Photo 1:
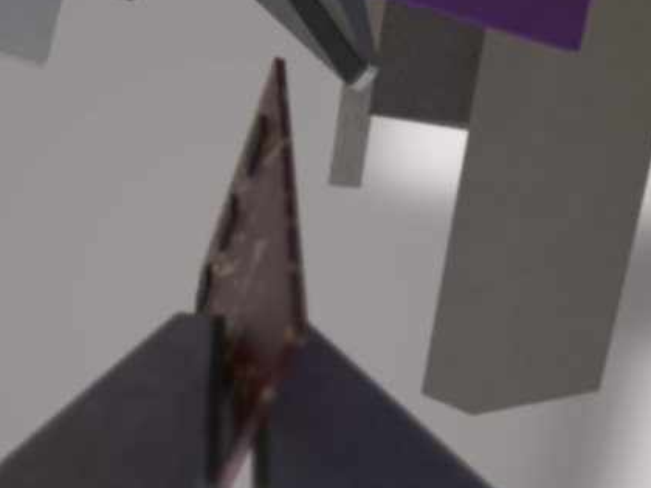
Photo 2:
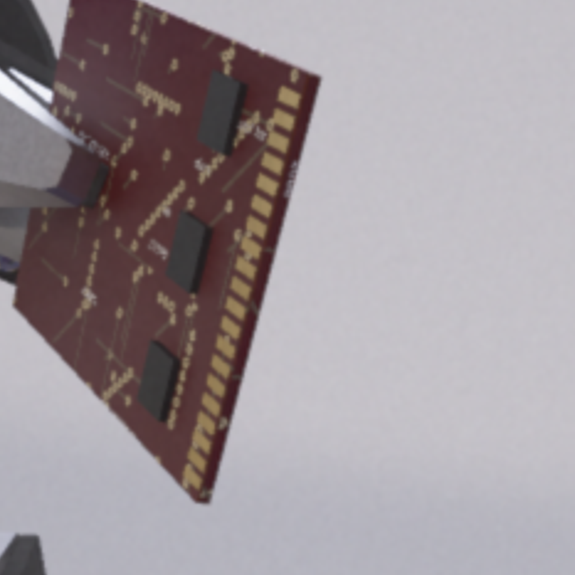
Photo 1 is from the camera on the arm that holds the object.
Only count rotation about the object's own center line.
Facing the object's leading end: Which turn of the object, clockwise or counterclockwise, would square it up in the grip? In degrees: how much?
16° clockwise
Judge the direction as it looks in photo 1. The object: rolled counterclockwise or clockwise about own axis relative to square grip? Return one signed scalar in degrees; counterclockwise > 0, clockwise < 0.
-16
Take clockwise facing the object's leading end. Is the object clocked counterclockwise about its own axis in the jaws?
Yes
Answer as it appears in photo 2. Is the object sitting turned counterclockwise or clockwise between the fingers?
Counterclockwise
